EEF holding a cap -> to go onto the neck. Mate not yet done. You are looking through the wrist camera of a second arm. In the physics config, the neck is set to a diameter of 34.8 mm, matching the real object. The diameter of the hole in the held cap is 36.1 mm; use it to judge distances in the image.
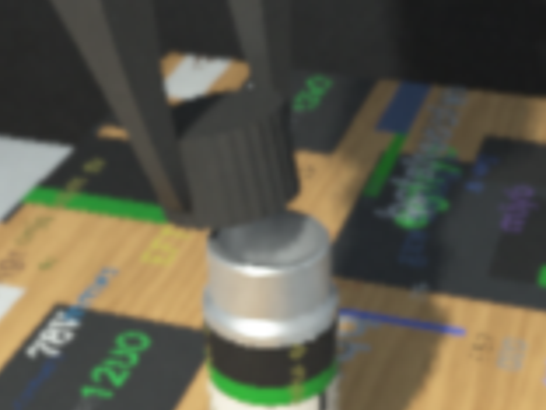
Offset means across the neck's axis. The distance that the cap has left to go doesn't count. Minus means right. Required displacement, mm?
-10 mm
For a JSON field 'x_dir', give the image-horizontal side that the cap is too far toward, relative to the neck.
left
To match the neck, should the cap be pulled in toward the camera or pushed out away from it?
Pulled in
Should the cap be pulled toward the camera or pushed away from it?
pulled
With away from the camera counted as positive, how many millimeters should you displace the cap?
-10 mm
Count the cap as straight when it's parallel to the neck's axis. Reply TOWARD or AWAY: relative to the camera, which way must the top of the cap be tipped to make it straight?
TOWARD
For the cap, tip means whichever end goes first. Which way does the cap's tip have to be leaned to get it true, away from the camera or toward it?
Away
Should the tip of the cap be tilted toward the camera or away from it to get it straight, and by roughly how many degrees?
Away from the camera, 8°
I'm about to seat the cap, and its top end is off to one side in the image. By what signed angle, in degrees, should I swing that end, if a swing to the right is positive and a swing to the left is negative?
10°
